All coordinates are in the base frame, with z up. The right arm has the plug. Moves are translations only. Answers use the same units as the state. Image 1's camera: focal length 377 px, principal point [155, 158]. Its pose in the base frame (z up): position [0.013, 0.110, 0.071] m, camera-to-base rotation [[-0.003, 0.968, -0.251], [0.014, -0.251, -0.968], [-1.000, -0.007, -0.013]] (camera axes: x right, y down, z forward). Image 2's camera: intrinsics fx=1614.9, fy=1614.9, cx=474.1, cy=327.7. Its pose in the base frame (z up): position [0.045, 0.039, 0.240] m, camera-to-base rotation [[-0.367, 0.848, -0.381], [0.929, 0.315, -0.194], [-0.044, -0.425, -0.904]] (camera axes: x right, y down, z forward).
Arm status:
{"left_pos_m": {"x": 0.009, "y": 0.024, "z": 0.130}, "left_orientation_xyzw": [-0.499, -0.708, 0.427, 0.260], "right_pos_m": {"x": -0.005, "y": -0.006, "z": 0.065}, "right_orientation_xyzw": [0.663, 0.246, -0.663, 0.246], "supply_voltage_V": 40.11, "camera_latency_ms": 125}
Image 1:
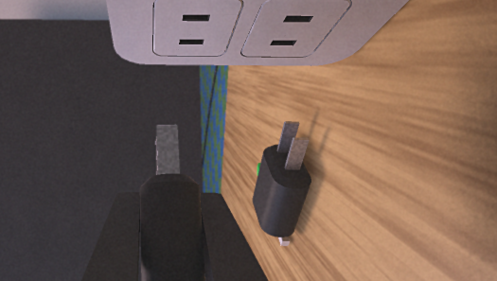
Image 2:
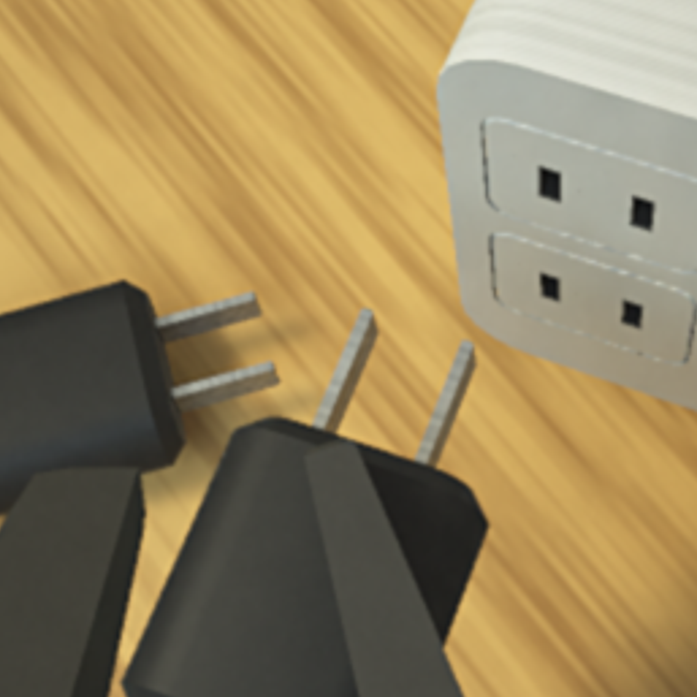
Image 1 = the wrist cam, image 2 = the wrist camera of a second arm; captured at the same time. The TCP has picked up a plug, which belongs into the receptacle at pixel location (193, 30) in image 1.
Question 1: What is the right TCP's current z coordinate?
0.065 m
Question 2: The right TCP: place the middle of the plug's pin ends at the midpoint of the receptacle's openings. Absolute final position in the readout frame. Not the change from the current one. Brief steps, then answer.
Now at {"x": -0.005, "y": -0.006, "z": 0.065}
Move by {"x": -0.029, "y": 0.012, "z": -0.008}
x: -0.005 - 0.029 = -0.034
y: -0.006 + 0.012 = 0.006
z: 0.065 - 0.008 = 0.057
Answer: {"x": -0.034, "y": 0.006, "z": 0.057}
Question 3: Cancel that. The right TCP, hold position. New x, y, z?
{"x": -0.005, "y": -0.006, "z": 0.065}
